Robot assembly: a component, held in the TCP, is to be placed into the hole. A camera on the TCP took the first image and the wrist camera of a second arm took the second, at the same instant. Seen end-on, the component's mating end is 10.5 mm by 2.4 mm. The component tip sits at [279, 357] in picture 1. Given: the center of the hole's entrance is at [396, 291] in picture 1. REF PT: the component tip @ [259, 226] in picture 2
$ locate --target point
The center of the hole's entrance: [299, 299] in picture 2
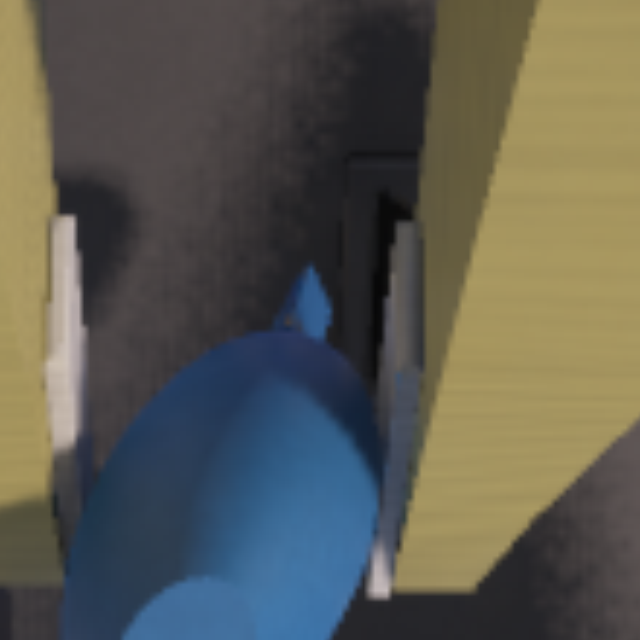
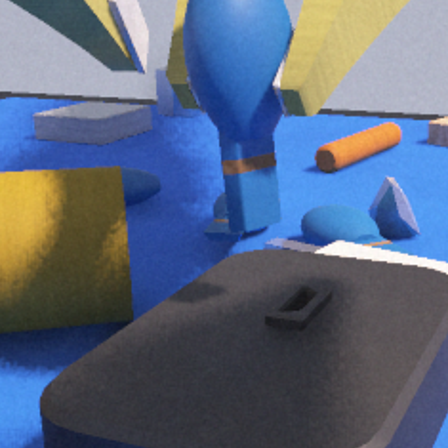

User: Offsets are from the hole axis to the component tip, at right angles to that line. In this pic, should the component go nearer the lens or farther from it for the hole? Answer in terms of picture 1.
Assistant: Farther
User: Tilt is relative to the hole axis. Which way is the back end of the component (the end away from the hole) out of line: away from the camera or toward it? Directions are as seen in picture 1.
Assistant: Toward it
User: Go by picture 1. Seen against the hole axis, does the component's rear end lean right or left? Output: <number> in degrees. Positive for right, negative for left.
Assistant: -6
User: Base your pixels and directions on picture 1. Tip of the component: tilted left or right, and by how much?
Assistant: Right by 6°
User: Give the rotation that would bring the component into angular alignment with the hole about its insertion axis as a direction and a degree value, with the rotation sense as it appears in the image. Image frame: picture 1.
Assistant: anticlockwise 27 deg
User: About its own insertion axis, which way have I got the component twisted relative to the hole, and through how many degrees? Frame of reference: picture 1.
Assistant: Clockwise, through 27 degrees.
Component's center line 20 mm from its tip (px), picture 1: [239, 483]
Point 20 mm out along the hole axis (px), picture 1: [414, 410]
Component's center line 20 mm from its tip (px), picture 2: [246, 100]
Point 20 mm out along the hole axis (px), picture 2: [299, 180]
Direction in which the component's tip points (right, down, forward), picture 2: [0.09, 0.96, 0.27]
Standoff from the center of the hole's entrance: 12 mm
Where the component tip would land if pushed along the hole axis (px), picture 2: [261, 294]
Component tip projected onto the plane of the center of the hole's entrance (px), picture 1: [277, 290]
